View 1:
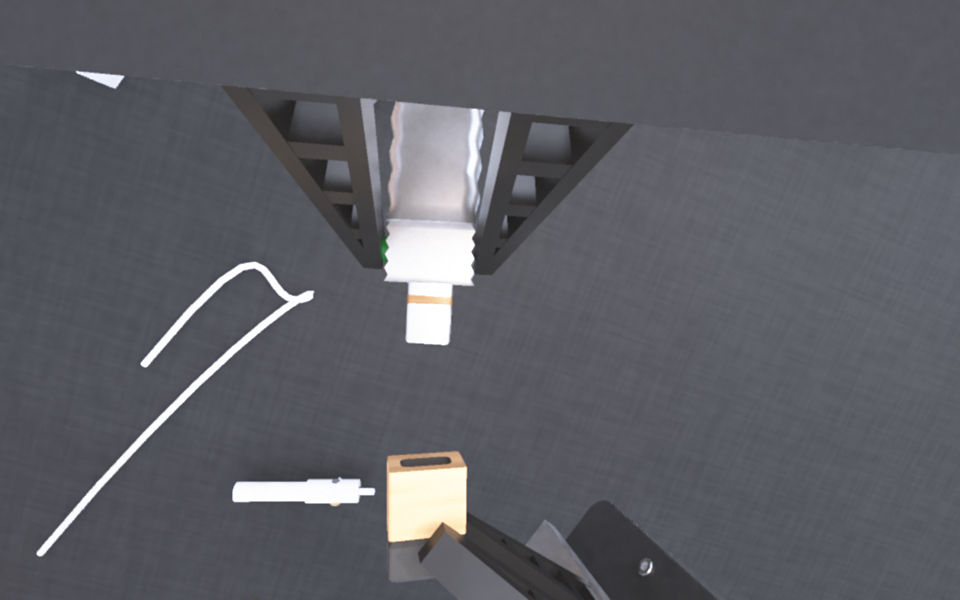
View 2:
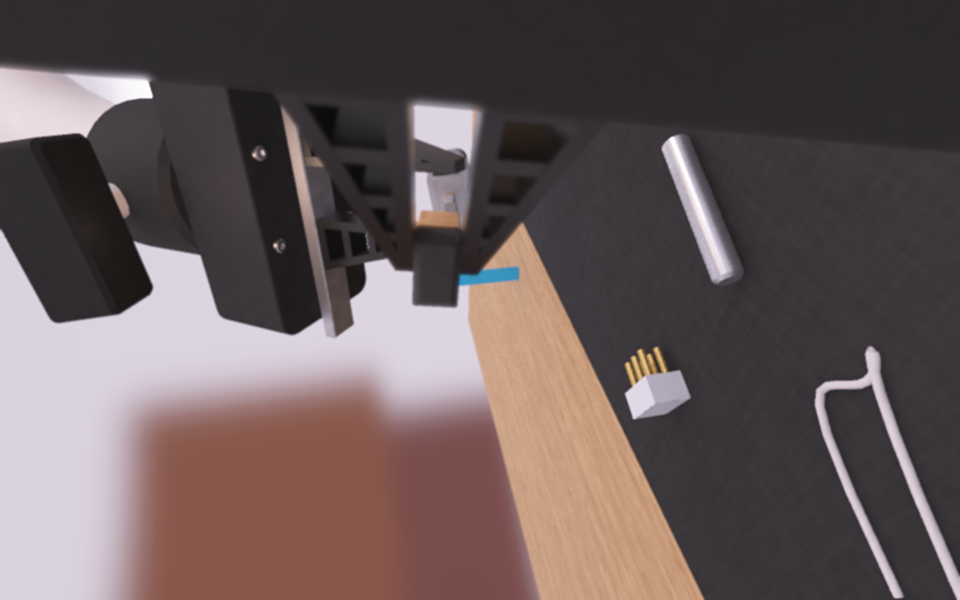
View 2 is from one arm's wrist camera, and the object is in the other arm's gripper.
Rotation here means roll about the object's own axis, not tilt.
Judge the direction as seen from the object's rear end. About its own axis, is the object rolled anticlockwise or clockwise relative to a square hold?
clockwise

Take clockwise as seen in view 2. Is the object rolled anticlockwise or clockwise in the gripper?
anticlockwise

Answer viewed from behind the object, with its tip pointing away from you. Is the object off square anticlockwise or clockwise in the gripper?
clockwise

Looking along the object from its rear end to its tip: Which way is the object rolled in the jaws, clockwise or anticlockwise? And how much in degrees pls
clockwise, 8°
